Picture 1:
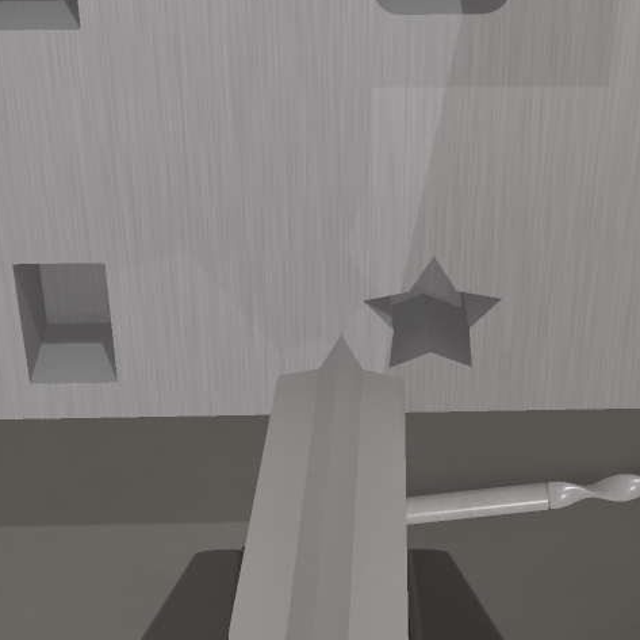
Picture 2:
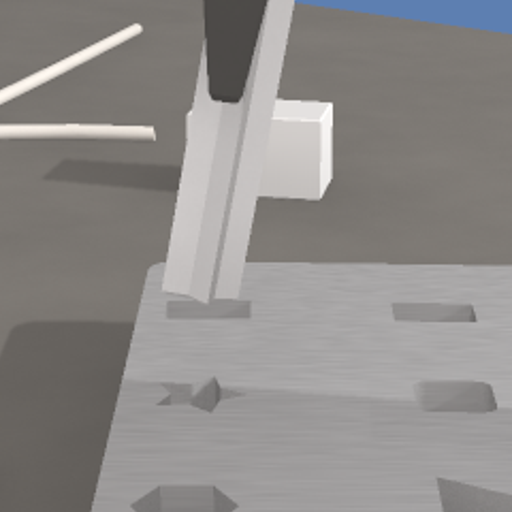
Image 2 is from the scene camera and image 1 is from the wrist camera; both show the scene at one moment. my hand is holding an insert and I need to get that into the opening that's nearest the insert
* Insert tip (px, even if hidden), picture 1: (341, 393)
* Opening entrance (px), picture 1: (431, 318)
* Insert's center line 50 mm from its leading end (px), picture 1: (321, 618)
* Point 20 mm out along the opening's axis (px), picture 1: (444, 406)
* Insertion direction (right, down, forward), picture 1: [-0.02, -0.53, 0.85]
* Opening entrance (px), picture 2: (198, 394)
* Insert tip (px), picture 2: (196, 294)
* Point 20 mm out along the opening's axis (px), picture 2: (195, 295)
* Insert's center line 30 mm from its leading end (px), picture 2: (223, 142)
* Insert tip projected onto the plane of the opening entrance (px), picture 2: (198, 370)
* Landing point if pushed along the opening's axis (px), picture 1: (338, 324)

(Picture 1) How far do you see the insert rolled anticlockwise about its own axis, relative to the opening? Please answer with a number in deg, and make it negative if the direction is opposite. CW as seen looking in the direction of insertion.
-1

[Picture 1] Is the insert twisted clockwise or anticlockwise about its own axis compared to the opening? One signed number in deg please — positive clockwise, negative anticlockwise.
1

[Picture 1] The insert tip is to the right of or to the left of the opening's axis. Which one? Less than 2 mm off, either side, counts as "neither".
Left

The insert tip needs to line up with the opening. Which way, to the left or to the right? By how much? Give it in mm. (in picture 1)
Right, 12.4 mm

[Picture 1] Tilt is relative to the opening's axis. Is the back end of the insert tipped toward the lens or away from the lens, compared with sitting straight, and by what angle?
Toward the lens, 11°

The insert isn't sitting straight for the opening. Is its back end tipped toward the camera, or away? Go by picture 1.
Toward
